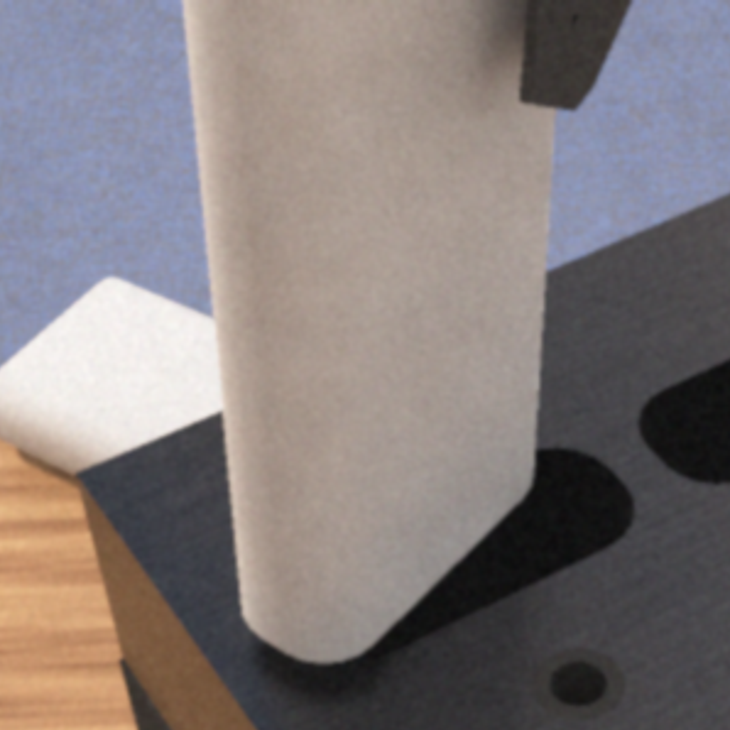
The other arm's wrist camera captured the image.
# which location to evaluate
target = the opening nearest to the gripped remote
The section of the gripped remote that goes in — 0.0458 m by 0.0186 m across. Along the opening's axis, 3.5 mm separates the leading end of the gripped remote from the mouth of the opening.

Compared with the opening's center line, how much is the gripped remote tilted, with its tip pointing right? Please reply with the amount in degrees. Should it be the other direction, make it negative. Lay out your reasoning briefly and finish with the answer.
Tip at [391, 537]
50 mm back along its center line: [387, 231]
If it were straight, that would be at [359, 223]
The difference has a component of 27.6 px right
At about 9.16 px/mm, that's 27.6 / 9.16 = 3.0 mm
Its back end leans asin(3.0 / 50) = 3° that way, so its tip points left
So: -3
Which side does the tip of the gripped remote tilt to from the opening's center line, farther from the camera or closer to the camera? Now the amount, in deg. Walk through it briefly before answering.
If it were straight, the gripped remote would be seen about 44° from end-on
It's seen about 42° from end-on
Its back end leans 44 - 42 = 2° closer to the camera, so its tip points farther from the camera
So: farther, 2 degrees
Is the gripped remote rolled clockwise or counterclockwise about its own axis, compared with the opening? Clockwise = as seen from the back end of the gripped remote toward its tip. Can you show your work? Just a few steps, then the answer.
Across its tip, its midline runs from [337, 506] to [446, 569]
Matched to the opening, that would run from [357, 494] to [426, 583]
So it's rolled about 22° counterclockwise
So: counterclockwise
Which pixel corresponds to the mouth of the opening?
[462, 548]
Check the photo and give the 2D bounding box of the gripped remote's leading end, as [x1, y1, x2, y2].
[249, 427, 526, 659]
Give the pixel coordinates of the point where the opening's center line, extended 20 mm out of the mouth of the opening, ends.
[454, 435]
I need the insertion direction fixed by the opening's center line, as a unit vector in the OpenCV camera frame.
[0.02, 0.66, 0.75]
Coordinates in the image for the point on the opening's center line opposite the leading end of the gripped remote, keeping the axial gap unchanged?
[461, 529]
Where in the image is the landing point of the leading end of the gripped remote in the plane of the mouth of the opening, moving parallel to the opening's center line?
[393, 556]
